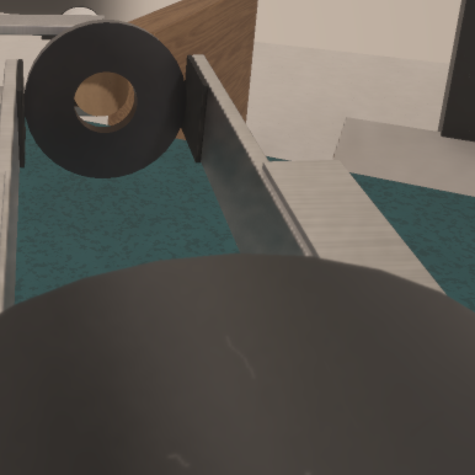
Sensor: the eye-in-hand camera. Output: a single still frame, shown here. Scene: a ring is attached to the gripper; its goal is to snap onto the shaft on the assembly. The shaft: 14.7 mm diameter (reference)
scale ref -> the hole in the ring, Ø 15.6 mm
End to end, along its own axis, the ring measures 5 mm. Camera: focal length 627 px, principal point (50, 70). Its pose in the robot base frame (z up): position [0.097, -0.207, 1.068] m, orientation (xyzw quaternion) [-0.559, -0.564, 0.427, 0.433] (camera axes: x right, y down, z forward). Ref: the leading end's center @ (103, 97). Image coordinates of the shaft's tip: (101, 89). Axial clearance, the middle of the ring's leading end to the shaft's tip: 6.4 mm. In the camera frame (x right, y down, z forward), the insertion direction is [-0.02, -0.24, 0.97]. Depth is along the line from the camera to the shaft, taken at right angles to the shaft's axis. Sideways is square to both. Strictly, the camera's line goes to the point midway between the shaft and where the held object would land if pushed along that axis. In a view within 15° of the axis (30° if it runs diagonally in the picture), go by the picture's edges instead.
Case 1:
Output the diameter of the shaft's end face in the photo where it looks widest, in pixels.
56 px
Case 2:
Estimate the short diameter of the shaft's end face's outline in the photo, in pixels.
53 px
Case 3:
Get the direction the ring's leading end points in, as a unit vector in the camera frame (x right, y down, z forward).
[-0.02, -0.24, 0.97]
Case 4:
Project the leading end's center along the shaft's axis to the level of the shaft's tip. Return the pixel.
(101, 90)
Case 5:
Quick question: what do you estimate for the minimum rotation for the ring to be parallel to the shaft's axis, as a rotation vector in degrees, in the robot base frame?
[0, 0, 0]
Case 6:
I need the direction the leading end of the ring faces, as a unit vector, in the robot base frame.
[-1.00, -0.02, -0.02]
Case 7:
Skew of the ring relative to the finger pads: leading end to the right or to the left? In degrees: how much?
left, 0.2 degrees
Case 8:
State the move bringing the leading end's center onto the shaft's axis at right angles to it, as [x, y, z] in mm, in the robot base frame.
[0.0, 0.0, 0.3]
